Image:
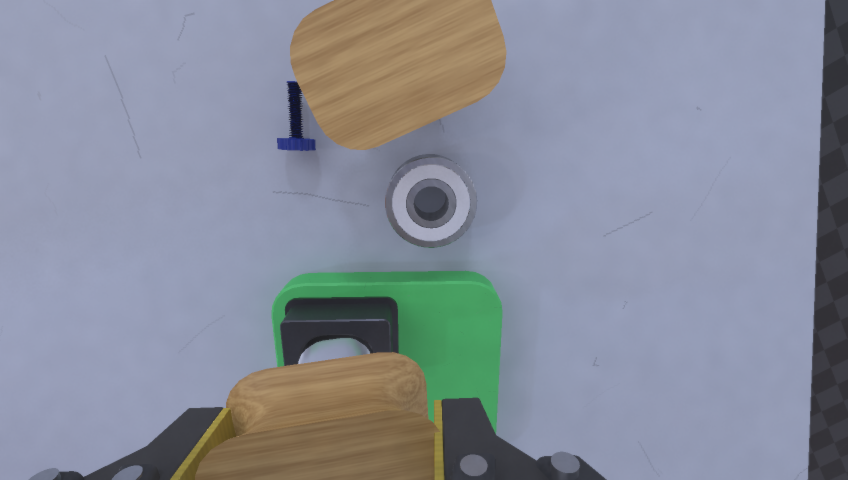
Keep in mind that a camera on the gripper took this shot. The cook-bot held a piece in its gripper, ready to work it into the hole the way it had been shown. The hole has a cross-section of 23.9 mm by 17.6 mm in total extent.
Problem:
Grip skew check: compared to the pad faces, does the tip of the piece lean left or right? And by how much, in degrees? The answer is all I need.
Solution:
Left, 11°
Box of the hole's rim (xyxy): [300, 336, 373, 383]
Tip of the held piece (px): [335, 357]
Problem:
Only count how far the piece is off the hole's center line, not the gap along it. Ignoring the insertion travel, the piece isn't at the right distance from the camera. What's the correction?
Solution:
Move it farther from the camera.
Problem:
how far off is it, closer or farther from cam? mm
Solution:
closer, 7 mm
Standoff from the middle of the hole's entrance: 10 mm
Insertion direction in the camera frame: [-0.03, -0.27, 0.96]
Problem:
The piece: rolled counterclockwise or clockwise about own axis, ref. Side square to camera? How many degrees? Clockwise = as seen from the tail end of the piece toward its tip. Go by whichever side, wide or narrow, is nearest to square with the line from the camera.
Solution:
Counterclockwise, 9°
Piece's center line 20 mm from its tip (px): [333, 402]
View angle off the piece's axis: 33°
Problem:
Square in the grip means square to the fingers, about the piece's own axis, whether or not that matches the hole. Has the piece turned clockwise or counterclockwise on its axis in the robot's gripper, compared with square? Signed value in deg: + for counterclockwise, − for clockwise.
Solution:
0
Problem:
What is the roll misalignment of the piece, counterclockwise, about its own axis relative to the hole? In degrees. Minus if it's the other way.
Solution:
3
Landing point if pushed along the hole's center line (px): [341, 340]
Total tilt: 9°
